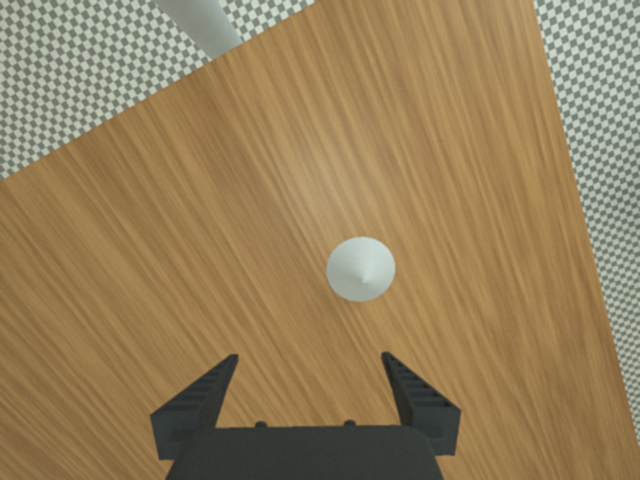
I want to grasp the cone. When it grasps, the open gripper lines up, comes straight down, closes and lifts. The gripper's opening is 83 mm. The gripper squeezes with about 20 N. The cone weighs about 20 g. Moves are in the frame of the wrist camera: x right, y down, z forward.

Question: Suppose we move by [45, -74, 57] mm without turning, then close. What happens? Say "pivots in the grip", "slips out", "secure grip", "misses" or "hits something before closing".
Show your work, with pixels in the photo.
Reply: Open fingertips: [317, 233] and [422, 231]
Their height above the table: 13 mm
Way in: clear.
Between the pads: nothing. They close 21 mm to the side of it.
Answer: misses
